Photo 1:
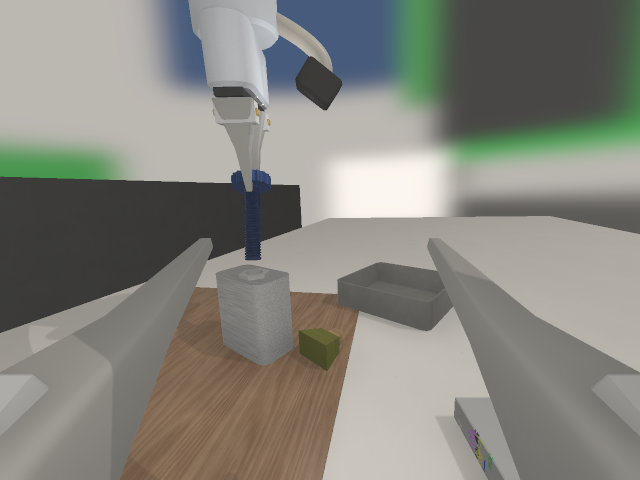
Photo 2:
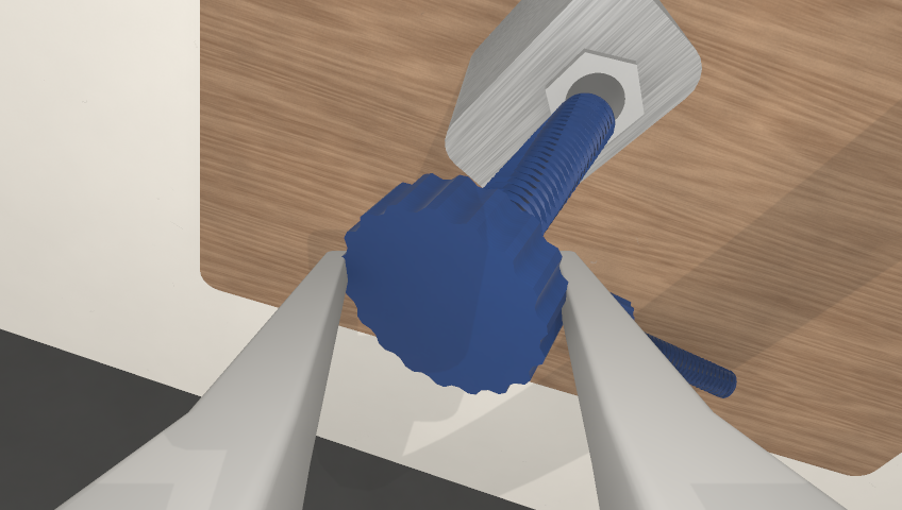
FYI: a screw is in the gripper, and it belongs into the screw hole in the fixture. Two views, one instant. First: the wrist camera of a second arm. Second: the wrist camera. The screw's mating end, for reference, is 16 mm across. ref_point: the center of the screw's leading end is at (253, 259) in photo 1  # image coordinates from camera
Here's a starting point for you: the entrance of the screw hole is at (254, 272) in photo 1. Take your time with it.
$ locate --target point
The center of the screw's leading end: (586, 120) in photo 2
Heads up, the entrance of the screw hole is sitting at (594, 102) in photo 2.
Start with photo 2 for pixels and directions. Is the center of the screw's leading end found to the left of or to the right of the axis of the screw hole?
Left
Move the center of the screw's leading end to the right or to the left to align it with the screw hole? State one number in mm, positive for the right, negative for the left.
3.1
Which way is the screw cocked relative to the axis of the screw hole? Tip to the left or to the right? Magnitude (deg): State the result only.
Right, 20°
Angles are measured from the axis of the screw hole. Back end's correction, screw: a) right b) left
a
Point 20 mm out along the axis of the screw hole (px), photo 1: (252, 251)
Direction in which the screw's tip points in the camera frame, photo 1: [0.07, 0.98, -0.18]
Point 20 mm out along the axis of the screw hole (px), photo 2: (600, 131)
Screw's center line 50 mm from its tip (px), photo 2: (513, 210)
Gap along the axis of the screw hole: 11.6 mm
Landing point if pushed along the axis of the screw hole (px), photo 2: (583, 104)
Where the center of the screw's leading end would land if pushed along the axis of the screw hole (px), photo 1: (254, 271)
